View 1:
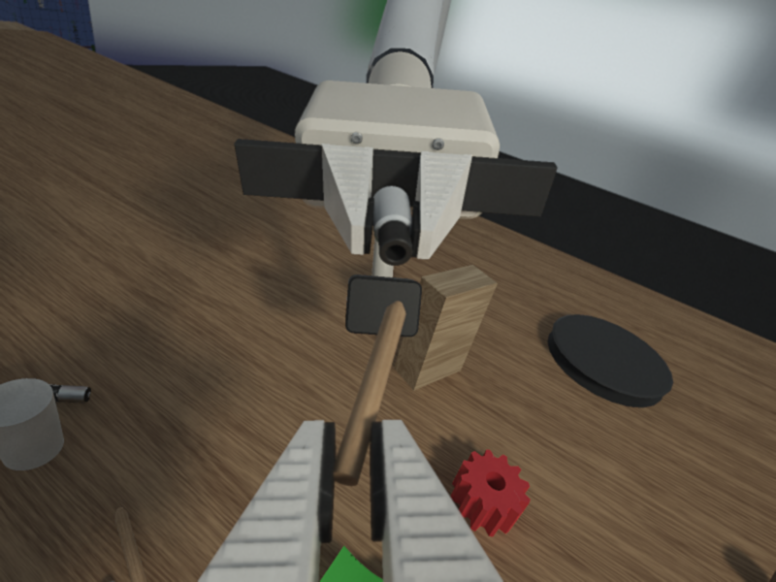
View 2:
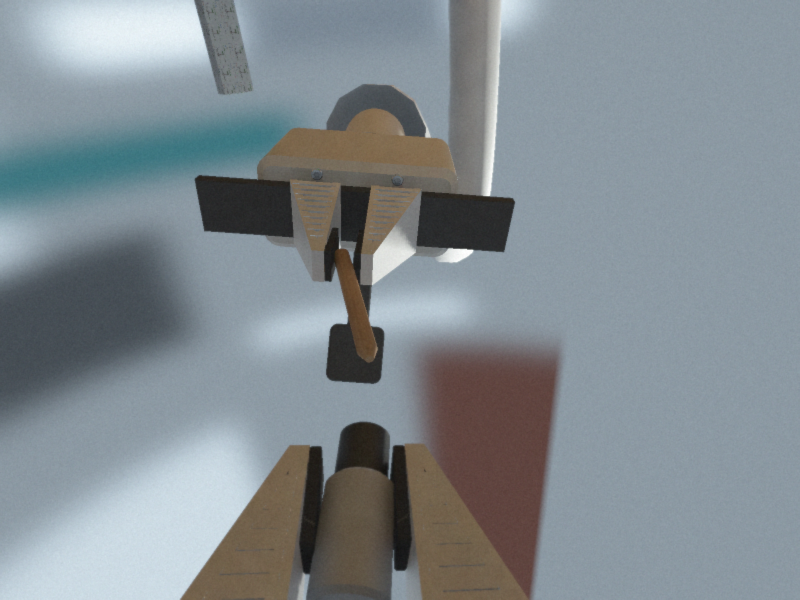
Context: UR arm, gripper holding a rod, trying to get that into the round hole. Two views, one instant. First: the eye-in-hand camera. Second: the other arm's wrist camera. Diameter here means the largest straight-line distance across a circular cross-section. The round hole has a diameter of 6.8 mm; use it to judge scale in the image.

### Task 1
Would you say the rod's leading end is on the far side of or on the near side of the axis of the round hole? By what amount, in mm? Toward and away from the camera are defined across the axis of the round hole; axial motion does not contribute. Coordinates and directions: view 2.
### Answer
1 mm to the far side
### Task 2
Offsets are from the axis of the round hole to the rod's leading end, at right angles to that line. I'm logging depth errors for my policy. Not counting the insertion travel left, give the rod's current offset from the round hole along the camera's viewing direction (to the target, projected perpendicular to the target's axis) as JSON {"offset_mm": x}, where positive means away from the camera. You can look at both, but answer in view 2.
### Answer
{"offset_mm": 1}
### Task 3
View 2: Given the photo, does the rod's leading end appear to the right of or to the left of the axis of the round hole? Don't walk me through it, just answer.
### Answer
Left
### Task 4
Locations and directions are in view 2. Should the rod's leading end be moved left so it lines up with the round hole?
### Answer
No
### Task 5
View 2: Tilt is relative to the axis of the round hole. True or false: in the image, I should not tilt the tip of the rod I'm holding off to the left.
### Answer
False
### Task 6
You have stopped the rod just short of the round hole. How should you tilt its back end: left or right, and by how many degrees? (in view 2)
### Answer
Right, 16°
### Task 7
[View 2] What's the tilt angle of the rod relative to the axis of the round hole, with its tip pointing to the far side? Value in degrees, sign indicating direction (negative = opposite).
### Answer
+1
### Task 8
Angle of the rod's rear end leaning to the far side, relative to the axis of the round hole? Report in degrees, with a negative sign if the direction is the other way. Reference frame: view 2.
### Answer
-1
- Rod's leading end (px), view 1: (398, 303)
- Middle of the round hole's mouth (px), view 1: (395, 253)
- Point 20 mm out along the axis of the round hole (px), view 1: (399, 292)
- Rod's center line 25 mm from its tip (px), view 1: (377, 371)
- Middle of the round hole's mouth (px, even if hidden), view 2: (365, 436)
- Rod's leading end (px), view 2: (369, 359)
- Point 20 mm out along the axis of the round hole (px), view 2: (371, 372)
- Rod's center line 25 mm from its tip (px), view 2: (354, 302)
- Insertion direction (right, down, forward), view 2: [-0.02, 0.60, -0.80]
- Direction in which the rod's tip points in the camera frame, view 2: [0.25, 0.62, -0.74]
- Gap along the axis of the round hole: 26 mm
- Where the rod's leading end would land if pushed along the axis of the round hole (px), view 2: (361, 439)
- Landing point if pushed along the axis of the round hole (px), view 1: (393, 250)
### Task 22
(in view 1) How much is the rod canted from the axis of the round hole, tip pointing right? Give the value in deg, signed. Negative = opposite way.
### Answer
+16
